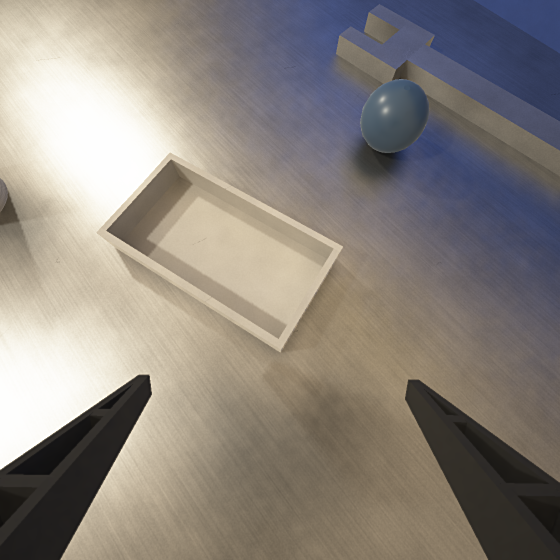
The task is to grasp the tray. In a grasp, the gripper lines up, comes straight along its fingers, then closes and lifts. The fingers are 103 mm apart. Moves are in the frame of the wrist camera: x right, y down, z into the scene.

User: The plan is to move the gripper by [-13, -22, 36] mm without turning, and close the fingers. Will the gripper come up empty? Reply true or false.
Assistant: true
